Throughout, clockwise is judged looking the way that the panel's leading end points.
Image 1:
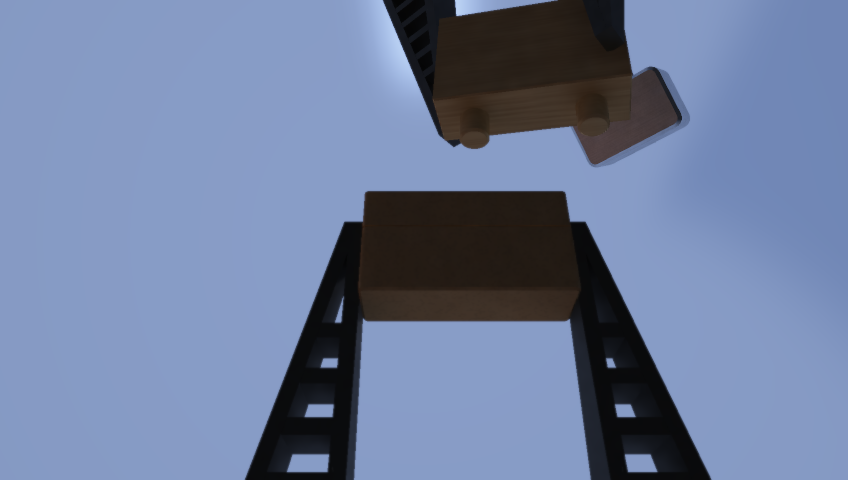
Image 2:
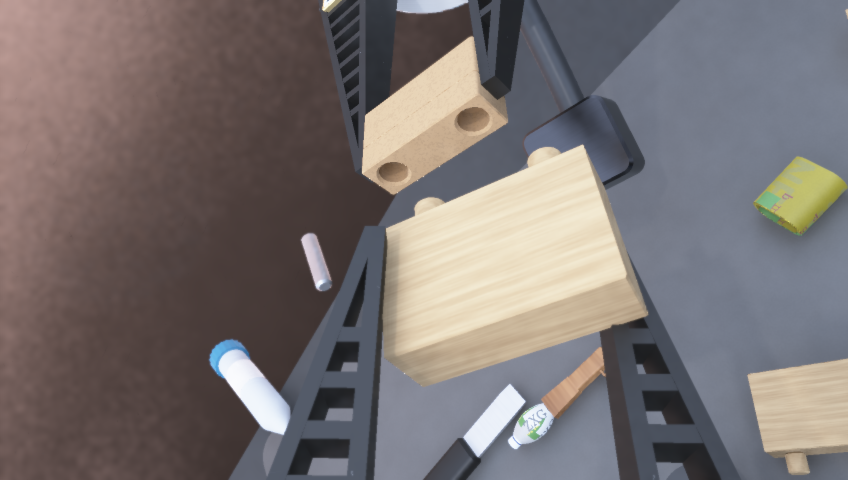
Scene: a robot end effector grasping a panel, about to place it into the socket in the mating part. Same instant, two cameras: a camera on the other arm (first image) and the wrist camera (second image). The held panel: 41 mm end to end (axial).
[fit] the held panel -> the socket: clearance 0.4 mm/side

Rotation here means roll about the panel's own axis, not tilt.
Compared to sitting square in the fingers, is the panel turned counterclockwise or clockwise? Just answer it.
Counterclockwise
